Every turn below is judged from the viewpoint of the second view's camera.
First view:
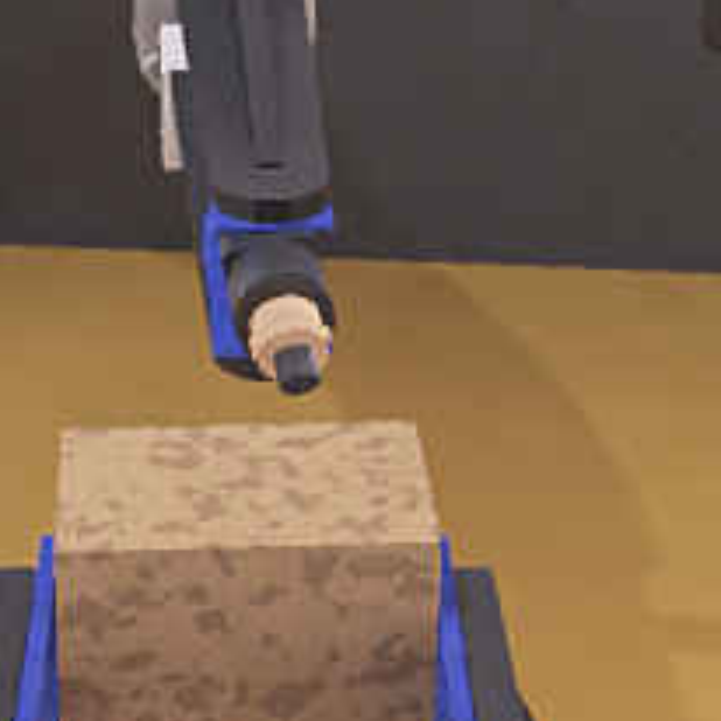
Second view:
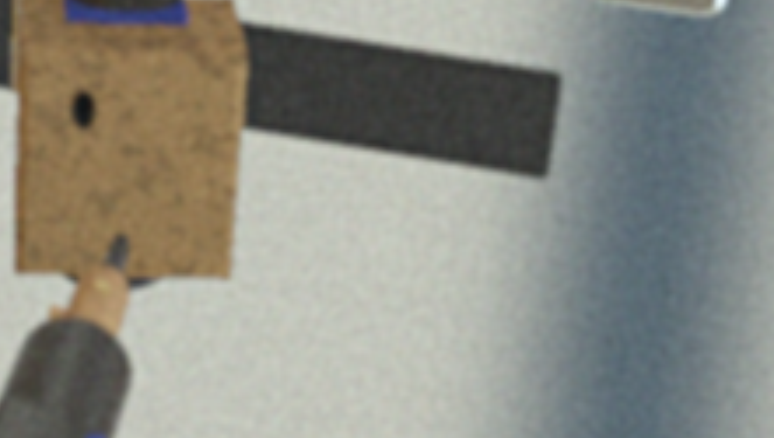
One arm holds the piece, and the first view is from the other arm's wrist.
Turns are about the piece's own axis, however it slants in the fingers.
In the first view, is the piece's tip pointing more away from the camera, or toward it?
Toward

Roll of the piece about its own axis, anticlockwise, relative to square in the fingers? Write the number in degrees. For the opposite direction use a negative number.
-11
